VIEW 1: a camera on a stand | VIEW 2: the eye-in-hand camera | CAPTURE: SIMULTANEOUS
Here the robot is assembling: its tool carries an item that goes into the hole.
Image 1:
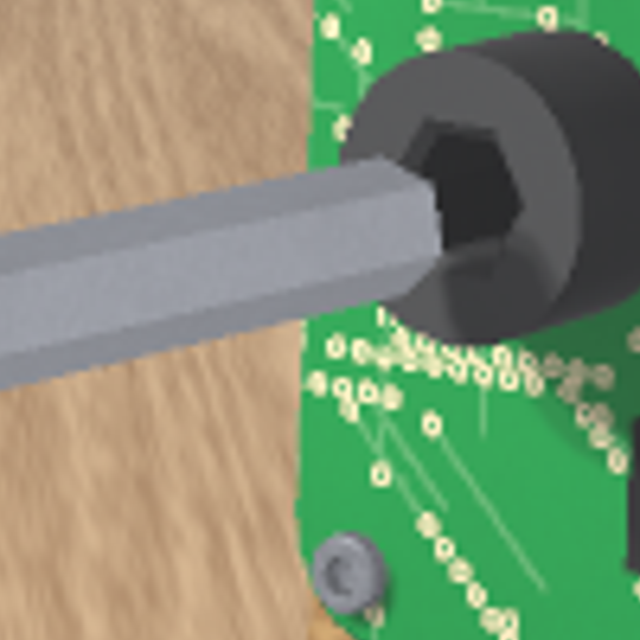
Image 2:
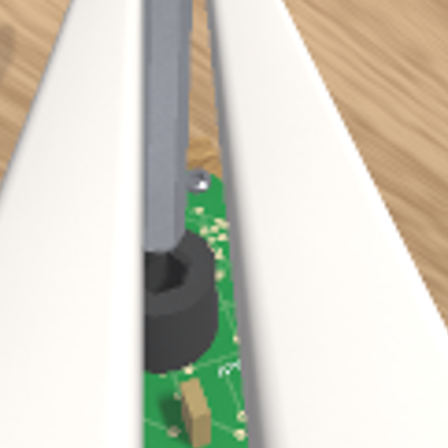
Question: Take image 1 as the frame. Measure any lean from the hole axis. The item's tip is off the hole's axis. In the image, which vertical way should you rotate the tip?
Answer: Up
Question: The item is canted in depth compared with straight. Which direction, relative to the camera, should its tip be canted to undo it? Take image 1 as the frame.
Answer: Away from the camera
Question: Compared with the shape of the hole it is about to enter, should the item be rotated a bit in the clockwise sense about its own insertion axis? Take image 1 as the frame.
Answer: No
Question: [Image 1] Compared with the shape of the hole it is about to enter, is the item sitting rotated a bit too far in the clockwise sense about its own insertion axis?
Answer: Yes
